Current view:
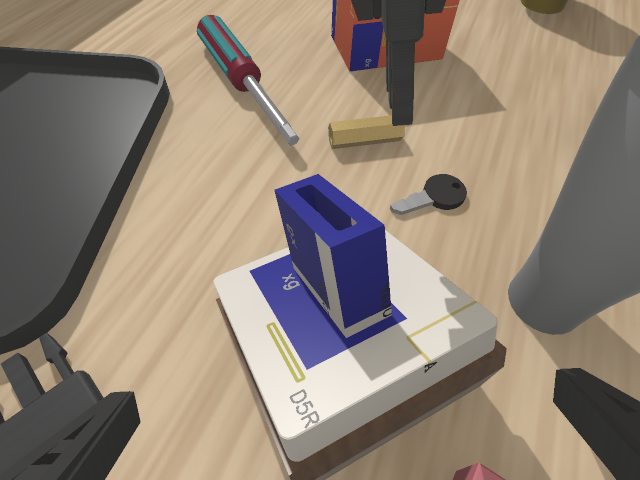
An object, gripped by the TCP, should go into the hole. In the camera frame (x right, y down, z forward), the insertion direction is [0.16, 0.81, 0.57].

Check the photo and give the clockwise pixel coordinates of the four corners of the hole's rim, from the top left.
(294, 190), (311, 183), (358, 223), (338, 231)
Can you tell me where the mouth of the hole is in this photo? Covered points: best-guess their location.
(323, 205)
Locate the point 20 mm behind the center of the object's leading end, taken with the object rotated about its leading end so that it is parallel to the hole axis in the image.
(394, 25)
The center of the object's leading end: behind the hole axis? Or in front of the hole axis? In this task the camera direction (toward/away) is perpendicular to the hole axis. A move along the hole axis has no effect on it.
Behind
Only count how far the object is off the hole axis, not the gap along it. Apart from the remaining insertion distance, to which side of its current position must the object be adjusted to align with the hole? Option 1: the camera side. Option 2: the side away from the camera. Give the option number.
1
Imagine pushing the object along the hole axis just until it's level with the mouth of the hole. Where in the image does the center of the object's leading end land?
(401, 174)
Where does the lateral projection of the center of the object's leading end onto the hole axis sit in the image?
(310, 134)
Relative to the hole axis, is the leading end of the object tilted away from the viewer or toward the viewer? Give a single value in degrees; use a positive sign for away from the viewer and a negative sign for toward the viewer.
5
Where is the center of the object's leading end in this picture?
(398, 104)
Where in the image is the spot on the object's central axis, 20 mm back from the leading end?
(398, 26)
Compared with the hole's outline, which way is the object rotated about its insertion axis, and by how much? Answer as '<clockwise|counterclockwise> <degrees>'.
clockwise 30
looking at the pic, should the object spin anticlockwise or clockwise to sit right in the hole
anticlockwise
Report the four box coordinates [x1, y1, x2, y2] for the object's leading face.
[386, 86, 412, 126]
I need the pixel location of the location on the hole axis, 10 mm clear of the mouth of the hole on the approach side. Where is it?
(317, 174)
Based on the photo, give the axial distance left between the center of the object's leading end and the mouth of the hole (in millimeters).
21 mm
